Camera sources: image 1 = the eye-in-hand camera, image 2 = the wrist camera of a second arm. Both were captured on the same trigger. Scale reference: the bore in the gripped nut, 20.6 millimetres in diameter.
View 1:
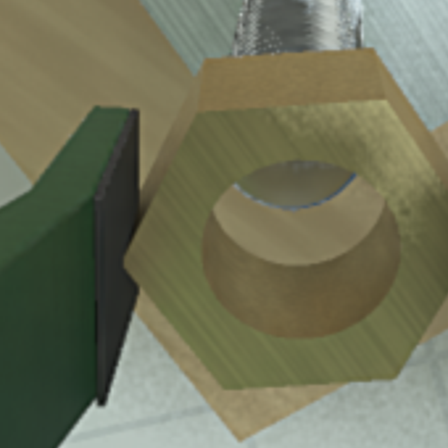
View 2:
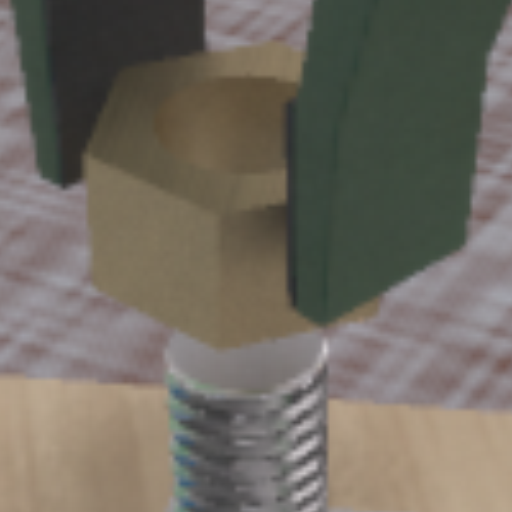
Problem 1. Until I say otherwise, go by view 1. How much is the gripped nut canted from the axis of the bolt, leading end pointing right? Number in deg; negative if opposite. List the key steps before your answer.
Leading end at (297, 185)
10 mm back along its center line: (299, 223)
If it were straight, that would be at (295, 222)
The difference has a component of 4.5 px right
At about 9.3 px/mm, that's 4.5 / 9.3 = 0.5 mm
Its rear end leans asin(0.5 / 10) = 3° that way, so its leading end points left
So: -3
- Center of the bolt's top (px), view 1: (289, 140)
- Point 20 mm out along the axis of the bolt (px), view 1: (283, 207)
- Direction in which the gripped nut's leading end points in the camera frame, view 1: [-0.01, -0.40, 0.92]
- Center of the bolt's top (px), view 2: (245, 346)
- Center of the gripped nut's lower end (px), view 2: (247, 258)
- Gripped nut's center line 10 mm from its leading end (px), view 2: (247, 180)
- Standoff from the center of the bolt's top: 12.6 mm
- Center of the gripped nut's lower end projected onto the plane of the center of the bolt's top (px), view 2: (250, 352)
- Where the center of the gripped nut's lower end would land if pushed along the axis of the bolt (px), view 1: (300, 144)
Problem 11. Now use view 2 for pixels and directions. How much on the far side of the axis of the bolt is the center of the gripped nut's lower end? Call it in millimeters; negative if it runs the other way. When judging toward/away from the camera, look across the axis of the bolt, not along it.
-1.4
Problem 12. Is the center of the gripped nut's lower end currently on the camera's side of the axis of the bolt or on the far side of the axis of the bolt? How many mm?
1.4 mm to the camera's side
